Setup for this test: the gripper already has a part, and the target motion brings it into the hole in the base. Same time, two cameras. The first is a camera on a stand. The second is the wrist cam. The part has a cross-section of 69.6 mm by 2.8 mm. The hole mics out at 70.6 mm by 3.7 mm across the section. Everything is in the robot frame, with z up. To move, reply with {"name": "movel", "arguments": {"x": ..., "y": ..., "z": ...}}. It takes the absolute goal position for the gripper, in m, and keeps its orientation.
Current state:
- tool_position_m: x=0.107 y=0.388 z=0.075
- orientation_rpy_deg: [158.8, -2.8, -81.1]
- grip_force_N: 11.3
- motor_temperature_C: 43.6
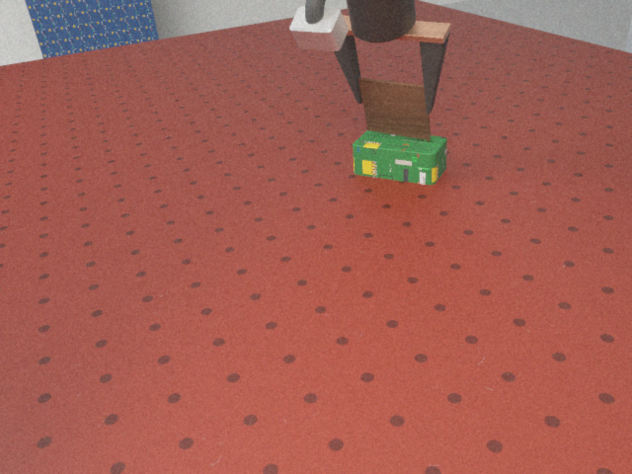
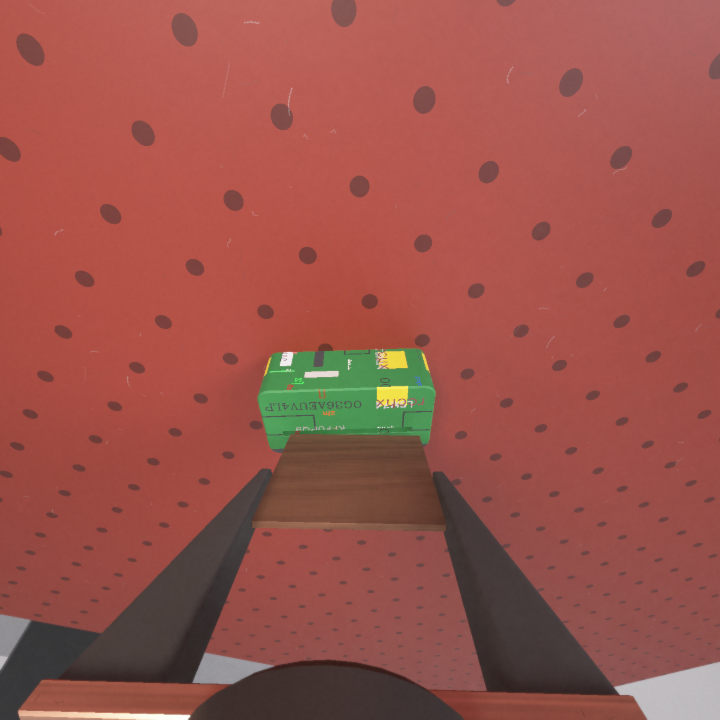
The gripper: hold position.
{"name": "movel", "arguments": {"x": 0.107, "y": 0.388, "z": 0.075}}

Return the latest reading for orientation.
[158.8, -2.8, -81.1]
